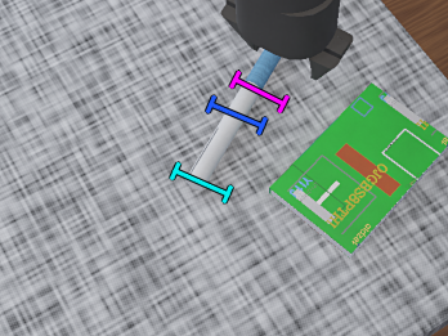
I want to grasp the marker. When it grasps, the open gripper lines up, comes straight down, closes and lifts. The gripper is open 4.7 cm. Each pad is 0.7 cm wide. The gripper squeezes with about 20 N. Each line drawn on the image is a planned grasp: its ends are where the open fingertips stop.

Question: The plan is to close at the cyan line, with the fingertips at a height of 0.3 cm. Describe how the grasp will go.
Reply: It's held firmly, and lifts cleanly.
